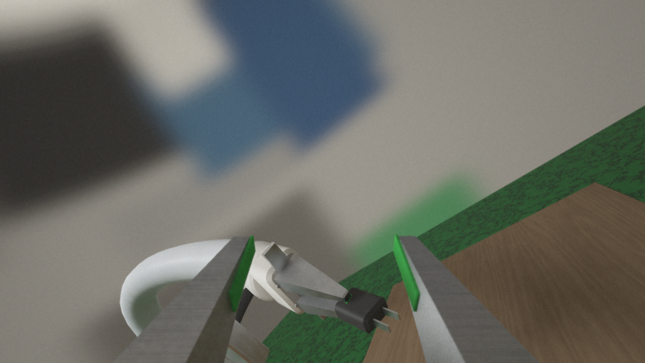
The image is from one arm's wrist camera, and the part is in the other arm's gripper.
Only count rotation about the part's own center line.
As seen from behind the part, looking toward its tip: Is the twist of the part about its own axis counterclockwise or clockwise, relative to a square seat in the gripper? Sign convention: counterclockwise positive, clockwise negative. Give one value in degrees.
16

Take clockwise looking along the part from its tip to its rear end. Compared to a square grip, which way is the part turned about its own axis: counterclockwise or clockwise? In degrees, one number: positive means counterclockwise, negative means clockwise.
-16

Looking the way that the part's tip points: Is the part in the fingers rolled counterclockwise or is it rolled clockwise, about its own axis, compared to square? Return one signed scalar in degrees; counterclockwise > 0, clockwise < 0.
16
